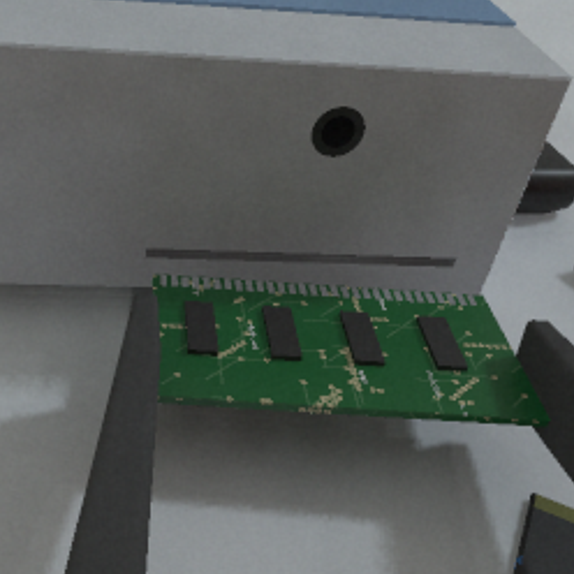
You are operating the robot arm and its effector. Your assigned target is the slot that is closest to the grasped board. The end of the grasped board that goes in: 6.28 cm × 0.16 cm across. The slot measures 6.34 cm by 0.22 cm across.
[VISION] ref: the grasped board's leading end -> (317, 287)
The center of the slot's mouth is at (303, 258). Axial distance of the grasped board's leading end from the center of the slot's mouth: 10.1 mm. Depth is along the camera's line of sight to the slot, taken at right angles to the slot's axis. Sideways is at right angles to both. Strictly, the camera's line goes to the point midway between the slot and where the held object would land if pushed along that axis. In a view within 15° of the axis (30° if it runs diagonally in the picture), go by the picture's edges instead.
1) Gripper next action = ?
Tilt the grasped board's rear end 4.4° right and 5.2° to the far side, pivoting on its leading end. Then slide it straight in.
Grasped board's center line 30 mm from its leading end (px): (346, 388)
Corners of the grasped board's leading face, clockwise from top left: (158, 273), (477, 294), (474, 301), (157, 280)
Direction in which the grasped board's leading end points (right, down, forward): [0.02, -0.60, 0.80]
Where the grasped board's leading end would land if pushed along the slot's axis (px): (304, 257)
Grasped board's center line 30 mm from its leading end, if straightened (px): (365, 394)
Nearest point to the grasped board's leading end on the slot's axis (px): (317, 288)
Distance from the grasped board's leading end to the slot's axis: 0.2 mm
